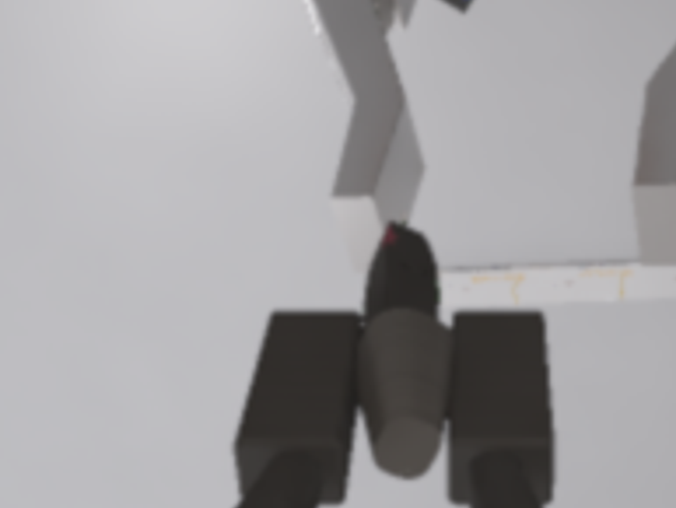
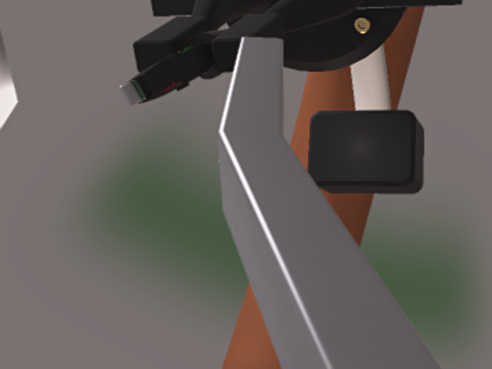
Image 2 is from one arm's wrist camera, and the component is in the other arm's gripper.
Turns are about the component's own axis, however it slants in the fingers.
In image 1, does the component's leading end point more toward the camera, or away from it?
away

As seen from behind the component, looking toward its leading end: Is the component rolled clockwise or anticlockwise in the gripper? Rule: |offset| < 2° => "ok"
clockwise

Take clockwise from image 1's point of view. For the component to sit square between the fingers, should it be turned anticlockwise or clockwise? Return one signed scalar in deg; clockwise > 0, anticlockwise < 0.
-25

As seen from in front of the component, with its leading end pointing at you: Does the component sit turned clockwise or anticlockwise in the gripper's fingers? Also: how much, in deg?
25° anticlockwise
